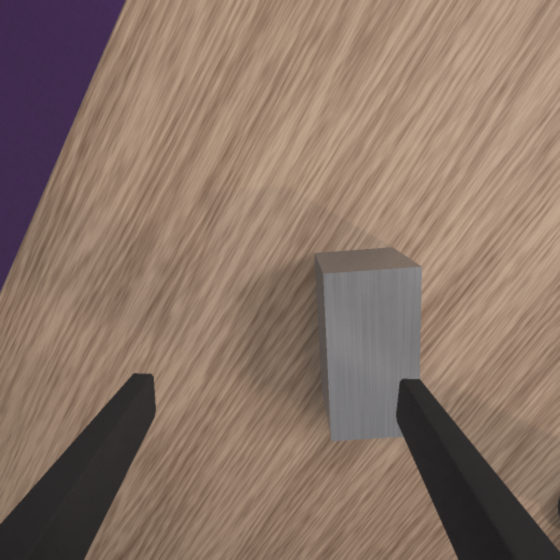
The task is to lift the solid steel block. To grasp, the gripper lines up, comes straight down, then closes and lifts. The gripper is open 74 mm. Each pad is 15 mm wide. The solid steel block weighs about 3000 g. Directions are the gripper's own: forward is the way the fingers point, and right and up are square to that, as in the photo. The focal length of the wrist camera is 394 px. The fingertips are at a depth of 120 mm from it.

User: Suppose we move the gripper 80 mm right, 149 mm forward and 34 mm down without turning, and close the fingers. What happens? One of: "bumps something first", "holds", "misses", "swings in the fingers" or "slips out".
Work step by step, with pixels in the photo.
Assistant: Open fingertips: (340, 323) and (446, 325)
Their height above the table: 23 mm
Way in: a finger hits the solid steel block at (349, 337).
Answer: bumps something first

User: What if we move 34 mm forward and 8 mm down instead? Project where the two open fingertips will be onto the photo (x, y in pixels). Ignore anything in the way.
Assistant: (182, 365) and (371, 369)

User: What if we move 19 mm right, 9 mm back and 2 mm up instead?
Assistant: (213, 407) and (476, 413)

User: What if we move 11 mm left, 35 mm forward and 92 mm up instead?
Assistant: (137, 85) and (362, 90)
